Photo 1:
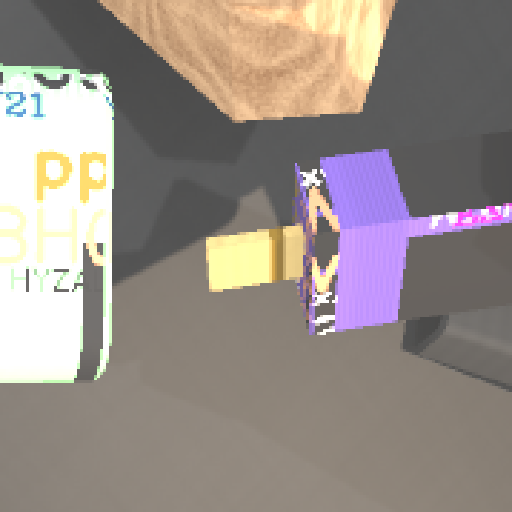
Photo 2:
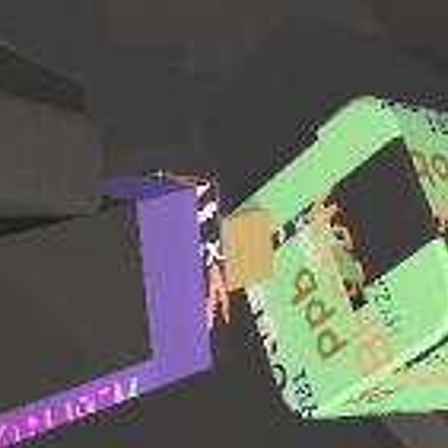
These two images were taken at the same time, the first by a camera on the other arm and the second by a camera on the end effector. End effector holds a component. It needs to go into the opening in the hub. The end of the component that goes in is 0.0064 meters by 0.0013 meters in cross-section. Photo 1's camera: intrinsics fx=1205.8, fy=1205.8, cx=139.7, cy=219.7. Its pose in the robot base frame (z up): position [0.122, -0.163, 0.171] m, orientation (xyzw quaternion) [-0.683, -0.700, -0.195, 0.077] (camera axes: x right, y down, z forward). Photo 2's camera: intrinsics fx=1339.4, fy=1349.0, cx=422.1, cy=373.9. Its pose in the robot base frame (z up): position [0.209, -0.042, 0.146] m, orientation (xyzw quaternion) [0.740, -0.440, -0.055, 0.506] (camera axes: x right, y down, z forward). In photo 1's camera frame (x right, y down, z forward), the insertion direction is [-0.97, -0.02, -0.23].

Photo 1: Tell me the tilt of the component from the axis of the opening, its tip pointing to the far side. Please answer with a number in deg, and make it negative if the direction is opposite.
+13

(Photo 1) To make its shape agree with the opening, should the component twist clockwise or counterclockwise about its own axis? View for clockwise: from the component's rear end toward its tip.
Counterclockwise

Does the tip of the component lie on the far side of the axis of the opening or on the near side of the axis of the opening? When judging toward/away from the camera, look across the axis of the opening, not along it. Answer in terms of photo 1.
Far side

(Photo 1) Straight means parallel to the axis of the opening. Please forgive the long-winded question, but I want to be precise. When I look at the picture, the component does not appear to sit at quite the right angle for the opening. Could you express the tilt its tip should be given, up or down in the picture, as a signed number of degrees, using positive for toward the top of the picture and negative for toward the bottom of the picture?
+9°

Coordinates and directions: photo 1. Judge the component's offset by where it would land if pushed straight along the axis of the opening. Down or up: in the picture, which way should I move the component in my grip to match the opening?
up

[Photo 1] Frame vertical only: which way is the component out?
Toward the bottom

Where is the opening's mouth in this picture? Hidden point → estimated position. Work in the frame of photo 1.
x=87, y=242

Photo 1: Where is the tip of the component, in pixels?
x=207, y=265

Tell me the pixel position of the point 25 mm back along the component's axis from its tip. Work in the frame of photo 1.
x=477, y=225

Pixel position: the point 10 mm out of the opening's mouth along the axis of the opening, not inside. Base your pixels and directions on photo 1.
x=197, y=244

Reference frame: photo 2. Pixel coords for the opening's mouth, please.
x=347, y=273

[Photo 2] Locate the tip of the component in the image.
x=267, y=241

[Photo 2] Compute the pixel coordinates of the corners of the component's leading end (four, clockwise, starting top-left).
x=260, y=205, x=269, y=207, x=274, y=276, x=264, y=273

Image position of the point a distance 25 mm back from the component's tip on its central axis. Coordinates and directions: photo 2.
x=31, y=314

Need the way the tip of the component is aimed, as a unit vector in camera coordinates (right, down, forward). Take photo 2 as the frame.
[0.65, -0.29, 0.70]

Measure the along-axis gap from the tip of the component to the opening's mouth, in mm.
11.5 mm

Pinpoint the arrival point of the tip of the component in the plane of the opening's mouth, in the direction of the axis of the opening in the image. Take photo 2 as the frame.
x=354, y=247

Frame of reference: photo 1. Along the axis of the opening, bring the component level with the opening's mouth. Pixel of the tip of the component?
x=83, y=264

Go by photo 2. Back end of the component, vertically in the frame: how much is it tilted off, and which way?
16°, down

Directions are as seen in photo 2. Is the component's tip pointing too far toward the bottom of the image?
No
